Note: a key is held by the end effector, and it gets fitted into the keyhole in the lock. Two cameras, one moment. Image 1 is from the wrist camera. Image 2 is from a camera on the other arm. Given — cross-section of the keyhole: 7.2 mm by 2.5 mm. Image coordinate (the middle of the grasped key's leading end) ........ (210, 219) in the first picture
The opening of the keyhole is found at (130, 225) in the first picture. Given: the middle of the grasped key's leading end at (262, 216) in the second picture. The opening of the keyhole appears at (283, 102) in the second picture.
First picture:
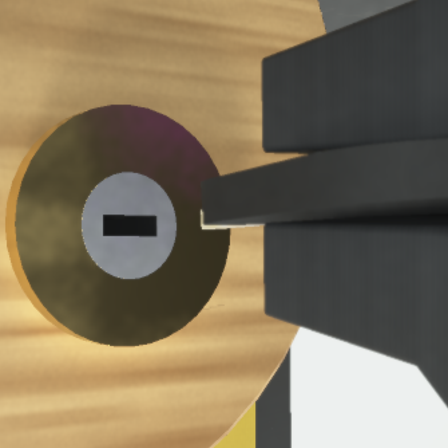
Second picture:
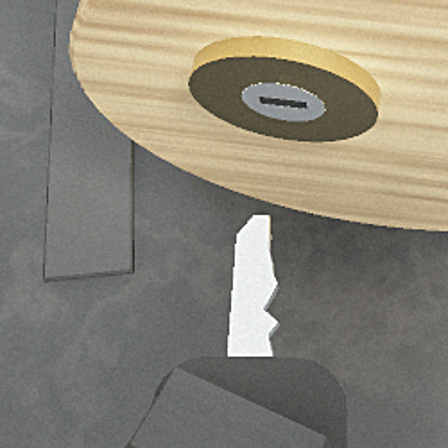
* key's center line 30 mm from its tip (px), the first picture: (397, 191)
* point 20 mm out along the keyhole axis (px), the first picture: (222, 218)
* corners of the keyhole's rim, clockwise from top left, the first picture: (102, 214), (156, 215), (156, 236), (102, 236)
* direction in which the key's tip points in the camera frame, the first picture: [-0.39, 0.03, 0.92]
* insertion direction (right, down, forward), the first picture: [-0.50, 0.01, 0.87]
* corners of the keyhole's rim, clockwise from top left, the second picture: (258, 96), (306, 101), (307, 109), (260, 103)
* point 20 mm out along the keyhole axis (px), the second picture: (258, 229)
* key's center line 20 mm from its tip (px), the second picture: (253, 360)
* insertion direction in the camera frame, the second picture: [0.14, -0.90, 0.41]
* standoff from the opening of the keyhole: 18 mm
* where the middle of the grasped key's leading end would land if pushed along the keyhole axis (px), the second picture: (284, 102)
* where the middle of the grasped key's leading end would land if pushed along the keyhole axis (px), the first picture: (128, 225)
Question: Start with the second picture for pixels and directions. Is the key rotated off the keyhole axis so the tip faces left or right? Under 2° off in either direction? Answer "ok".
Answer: left
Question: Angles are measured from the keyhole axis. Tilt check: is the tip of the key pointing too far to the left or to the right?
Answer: left
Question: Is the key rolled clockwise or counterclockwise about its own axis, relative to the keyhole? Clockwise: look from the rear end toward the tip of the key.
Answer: counterclockwise
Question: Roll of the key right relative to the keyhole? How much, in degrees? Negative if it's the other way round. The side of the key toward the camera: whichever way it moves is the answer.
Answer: -2
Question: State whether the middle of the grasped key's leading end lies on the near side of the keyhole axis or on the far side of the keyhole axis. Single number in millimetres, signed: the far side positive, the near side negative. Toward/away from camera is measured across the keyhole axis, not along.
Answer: 0
